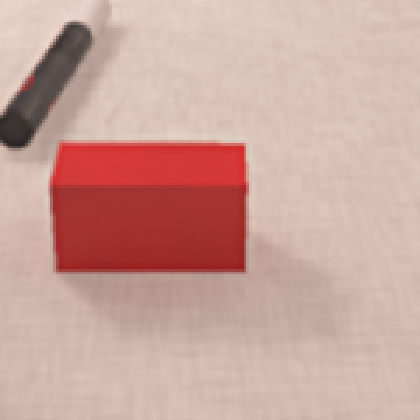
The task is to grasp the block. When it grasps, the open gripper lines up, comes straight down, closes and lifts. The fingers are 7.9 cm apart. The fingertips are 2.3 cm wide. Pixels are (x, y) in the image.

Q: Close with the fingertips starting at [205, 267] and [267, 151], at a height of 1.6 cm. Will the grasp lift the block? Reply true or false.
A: true
